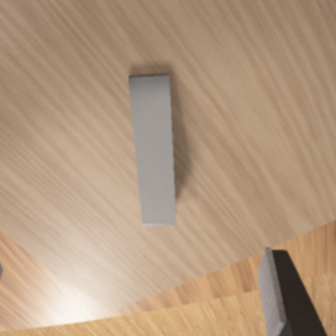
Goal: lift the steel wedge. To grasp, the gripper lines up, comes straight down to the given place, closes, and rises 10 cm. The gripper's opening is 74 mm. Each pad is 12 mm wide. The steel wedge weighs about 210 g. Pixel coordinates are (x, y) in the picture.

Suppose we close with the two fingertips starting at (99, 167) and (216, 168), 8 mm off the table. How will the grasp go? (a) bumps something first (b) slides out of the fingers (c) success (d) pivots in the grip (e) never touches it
c
